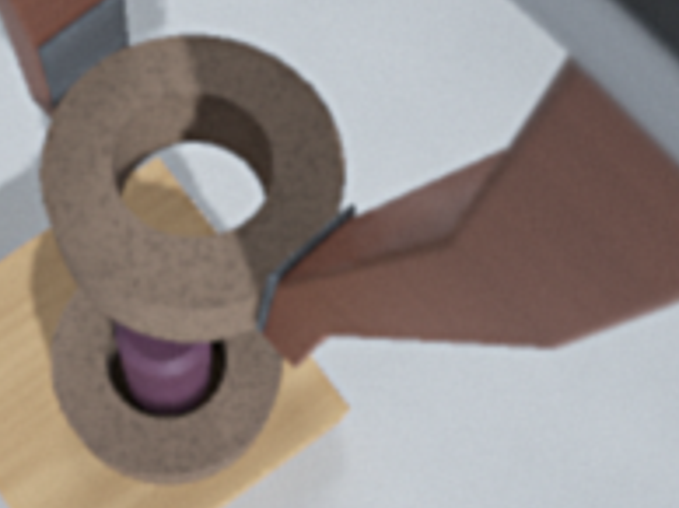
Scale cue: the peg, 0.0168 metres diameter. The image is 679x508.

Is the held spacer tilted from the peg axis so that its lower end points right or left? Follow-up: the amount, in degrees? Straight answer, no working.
0°
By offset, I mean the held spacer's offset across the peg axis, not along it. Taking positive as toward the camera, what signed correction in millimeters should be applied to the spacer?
+16.8 mm
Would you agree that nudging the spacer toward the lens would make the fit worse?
No
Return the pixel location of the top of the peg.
(162, 325)
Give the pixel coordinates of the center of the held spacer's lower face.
(192, 208)
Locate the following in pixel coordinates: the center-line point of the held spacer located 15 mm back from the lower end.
(192, 169)
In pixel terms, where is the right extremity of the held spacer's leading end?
(329, 204)
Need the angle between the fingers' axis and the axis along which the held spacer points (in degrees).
0°
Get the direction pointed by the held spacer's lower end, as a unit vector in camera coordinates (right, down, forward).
[-0.03, 0.21, 0.98]
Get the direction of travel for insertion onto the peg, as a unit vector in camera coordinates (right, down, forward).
[-0.03, 0.21, 0.98]
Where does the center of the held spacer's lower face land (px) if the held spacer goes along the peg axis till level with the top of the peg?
(192, 232)
